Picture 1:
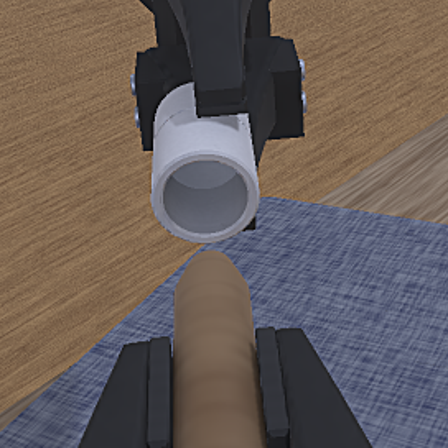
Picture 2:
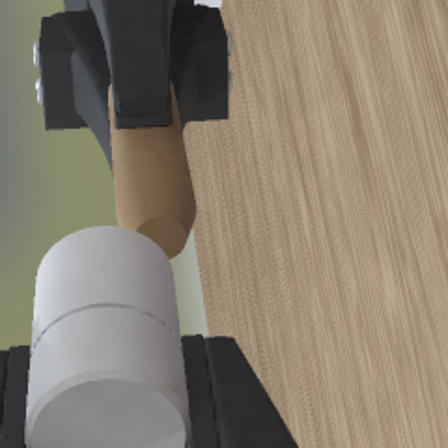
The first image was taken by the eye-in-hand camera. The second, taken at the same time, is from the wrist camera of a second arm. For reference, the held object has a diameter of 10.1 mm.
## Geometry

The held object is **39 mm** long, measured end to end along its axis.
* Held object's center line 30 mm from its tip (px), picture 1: [219, 431]
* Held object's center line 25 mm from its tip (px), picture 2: [146, 137]
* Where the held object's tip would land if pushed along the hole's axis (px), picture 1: [208, 238]
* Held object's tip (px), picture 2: [160, 239]

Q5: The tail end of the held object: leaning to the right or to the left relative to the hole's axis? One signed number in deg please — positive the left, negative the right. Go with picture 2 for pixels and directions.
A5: 1

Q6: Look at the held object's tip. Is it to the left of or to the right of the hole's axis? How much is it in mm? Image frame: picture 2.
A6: Right, 6.7 mm

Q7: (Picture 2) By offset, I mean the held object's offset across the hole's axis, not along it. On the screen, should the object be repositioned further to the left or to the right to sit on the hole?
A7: It should be repositioned further to the left.
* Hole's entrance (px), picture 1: [205, 199]
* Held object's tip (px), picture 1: [210, 269]
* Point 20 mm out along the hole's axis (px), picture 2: [103, 188]
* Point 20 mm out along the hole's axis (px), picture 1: [210, 285]
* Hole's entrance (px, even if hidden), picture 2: [105, 281]
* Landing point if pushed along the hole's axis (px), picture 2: [164, 277]

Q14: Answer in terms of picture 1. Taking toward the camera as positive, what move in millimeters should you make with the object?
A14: 6.7 mm

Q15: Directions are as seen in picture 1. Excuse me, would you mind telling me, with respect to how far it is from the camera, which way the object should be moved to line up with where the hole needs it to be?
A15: Nearer the camera
